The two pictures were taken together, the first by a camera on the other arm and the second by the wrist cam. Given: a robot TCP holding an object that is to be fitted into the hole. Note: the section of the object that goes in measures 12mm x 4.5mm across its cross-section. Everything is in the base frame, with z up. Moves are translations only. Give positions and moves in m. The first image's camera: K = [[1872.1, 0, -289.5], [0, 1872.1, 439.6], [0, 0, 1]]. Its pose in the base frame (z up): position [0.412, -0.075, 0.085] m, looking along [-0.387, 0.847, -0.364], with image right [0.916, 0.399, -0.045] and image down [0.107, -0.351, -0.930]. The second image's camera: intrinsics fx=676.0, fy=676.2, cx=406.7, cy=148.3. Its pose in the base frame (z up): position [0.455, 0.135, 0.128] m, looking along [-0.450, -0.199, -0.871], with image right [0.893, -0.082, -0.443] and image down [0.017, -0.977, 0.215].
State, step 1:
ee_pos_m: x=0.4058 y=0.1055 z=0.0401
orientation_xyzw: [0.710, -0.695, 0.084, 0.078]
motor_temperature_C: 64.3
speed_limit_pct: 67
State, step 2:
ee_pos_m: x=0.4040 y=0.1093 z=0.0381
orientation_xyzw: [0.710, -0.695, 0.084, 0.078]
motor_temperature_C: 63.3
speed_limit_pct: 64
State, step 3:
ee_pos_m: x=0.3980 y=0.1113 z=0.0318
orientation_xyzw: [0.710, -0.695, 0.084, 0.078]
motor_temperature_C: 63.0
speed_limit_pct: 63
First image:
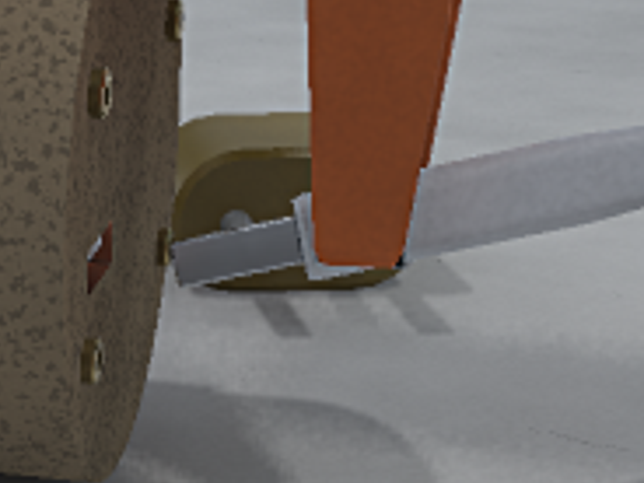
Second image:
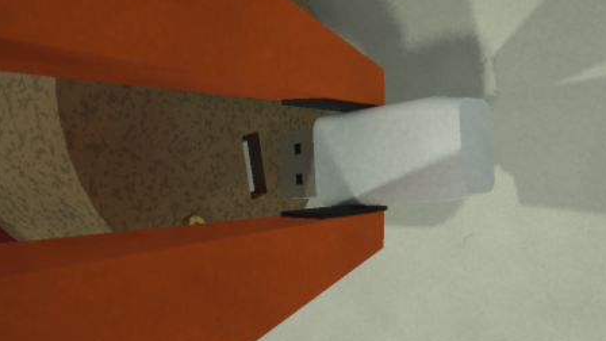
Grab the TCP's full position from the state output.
x=0.3980 y=0.1113 z=0.0318
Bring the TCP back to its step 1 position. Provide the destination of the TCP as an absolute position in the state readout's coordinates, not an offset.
x=0.4058 y=0.1055 z=0.0401
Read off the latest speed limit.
63%
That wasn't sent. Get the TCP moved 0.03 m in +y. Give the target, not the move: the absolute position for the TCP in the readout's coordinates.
x=0.3980 y=0.1413 z=0.0318
